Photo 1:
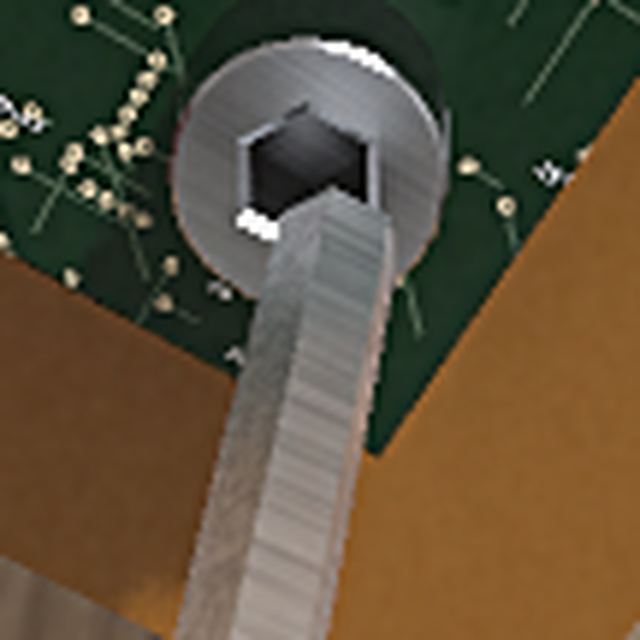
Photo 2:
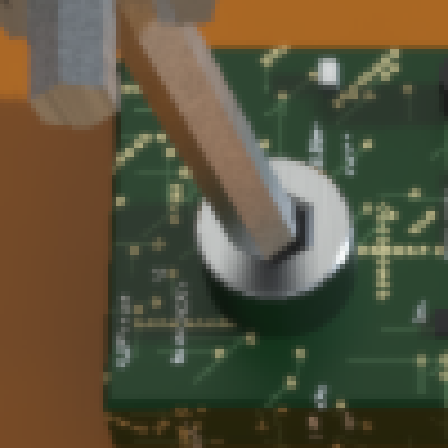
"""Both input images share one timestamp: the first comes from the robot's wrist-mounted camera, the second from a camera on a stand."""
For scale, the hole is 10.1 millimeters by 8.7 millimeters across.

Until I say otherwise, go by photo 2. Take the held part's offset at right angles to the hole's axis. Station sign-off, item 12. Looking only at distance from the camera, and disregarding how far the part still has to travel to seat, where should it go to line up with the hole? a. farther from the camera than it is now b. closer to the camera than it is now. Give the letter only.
a
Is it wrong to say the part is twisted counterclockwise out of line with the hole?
No
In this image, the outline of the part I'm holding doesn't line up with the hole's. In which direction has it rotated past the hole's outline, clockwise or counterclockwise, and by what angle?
Counterclockwise, 4°.
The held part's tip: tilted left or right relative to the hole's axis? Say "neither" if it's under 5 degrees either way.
Right
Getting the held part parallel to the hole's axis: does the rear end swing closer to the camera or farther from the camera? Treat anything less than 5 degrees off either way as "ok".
ok
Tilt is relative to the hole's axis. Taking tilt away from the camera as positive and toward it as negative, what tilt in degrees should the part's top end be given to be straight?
-2°
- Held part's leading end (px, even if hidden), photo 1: (338, 240)
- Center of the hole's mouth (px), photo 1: (308, 183)
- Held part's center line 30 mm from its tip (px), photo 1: (278, 514)
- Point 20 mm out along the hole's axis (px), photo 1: (296, 311)
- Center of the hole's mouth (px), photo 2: (273, 226)
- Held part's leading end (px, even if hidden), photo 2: (265, 229)
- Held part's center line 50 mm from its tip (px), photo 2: (148, 24)
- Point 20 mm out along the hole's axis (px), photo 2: (259, 150)
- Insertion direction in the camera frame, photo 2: [-0.02, 0.32, 0.95]
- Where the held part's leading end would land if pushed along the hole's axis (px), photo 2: (268, 247)
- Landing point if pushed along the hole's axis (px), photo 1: (340, 211)
